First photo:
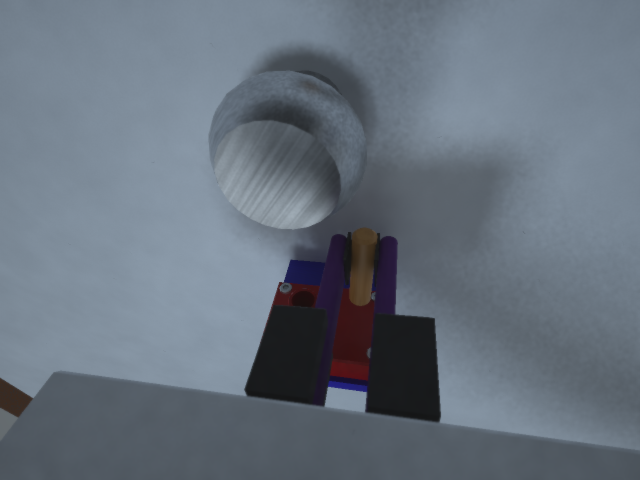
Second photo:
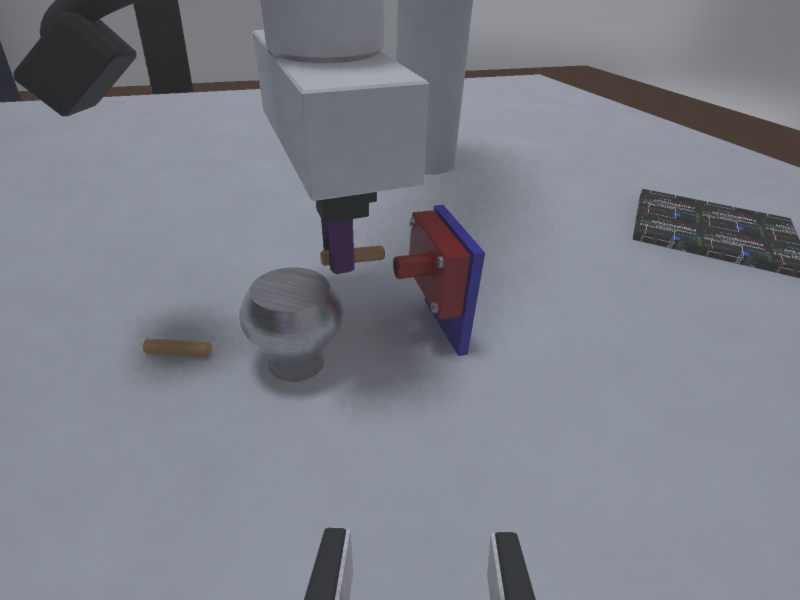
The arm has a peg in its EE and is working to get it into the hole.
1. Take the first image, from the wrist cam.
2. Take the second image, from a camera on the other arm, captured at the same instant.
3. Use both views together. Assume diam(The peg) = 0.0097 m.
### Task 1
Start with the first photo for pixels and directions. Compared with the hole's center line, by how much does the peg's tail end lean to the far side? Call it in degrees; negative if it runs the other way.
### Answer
0
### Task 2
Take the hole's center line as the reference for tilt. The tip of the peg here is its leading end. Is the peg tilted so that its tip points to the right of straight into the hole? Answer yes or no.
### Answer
no
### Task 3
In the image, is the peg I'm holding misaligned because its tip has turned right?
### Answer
No
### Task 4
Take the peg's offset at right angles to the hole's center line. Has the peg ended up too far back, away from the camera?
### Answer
No
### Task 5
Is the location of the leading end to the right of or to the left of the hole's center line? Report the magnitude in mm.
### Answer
Right, 26.1 mm
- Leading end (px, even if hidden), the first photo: (359, 298)
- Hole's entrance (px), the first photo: (303, 300)
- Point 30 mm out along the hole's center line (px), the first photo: (296, 255)
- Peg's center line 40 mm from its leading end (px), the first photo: (364, 235)
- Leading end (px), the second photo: (383, 252)
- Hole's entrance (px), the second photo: (396, 268)
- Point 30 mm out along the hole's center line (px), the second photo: (347, 273)
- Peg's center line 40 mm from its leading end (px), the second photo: (322, 258)
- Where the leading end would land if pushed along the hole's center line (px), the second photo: (384, 252)
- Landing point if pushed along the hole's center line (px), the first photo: (359, 299)
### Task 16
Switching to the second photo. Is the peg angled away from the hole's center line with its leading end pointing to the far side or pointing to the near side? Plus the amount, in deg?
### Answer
Near side, 1°
